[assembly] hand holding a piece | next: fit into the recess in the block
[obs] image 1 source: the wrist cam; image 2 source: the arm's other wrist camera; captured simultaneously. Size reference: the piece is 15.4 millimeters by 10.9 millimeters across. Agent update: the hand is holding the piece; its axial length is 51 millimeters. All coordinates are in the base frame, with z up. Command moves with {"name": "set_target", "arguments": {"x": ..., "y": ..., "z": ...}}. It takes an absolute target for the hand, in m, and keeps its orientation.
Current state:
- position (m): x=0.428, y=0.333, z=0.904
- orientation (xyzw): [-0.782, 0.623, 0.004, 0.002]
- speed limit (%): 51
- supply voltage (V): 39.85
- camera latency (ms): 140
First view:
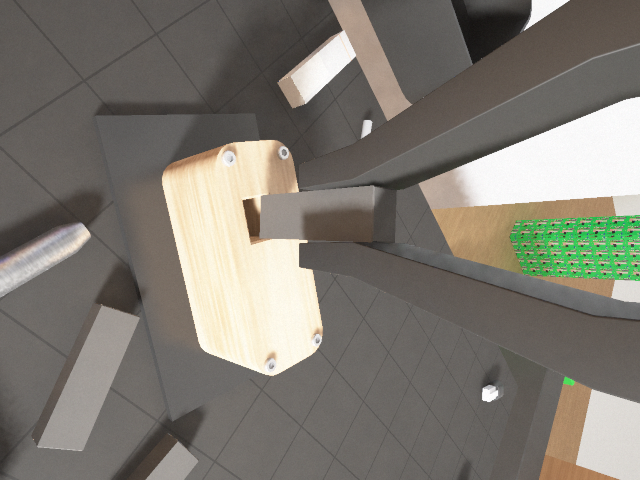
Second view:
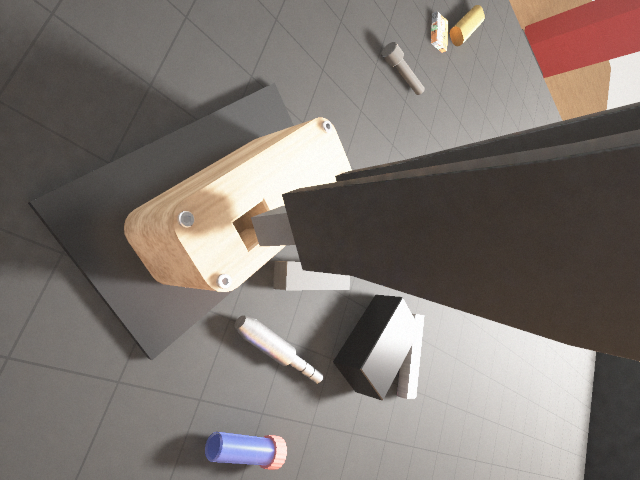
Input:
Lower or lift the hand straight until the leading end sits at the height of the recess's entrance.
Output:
{"name": "set_target", "arguments": {"x": 0.428, "y": 0.333, "z": 0.896}}

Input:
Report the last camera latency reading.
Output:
140 ms
